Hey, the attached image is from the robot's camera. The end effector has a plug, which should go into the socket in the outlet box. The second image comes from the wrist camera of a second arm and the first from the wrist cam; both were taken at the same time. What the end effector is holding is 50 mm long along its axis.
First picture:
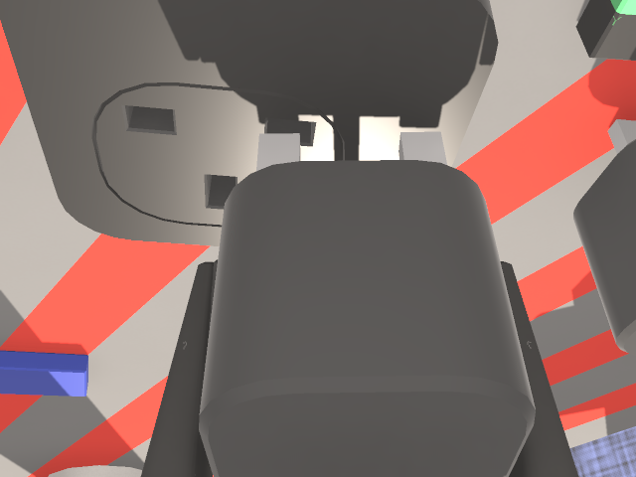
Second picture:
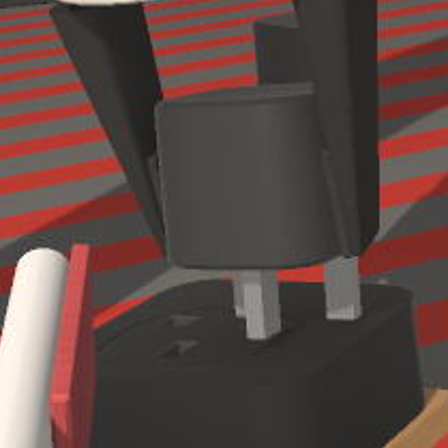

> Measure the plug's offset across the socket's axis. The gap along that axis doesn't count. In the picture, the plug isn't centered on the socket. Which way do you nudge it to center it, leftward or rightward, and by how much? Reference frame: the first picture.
Leftward, 21.7 mm
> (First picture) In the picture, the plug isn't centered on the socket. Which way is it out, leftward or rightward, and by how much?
Rightward, 21.7 mm
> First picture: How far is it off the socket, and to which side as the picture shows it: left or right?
21.7 mm to the right
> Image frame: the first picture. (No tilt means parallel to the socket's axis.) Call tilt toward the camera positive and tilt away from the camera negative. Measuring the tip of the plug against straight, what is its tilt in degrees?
-7°
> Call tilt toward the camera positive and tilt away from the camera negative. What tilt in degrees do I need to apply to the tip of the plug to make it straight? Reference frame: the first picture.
+7°
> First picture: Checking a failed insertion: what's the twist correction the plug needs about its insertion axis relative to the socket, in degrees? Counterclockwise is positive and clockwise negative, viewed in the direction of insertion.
-7°
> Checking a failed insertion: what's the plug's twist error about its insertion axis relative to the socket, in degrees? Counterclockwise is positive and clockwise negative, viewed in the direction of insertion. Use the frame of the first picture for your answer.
7°
